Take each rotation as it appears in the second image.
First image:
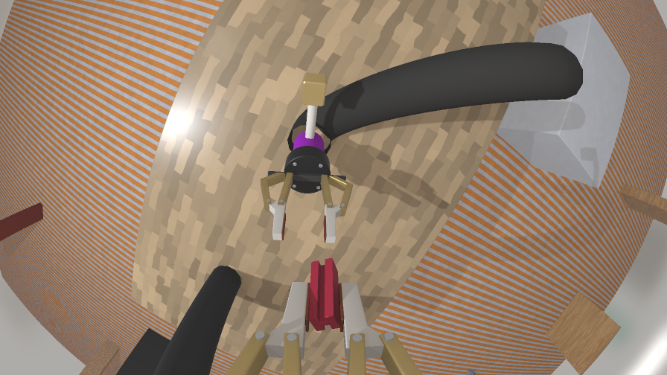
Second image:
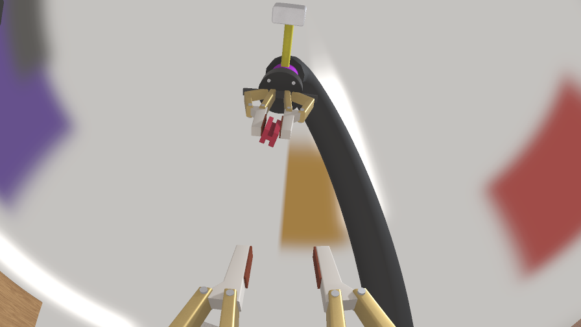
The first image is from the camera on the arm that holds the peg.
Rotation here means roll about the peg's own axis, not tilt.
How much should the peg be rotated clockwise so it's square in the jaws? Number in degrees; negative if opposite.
-17
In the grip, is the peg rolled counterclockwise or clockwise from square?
Clockwise
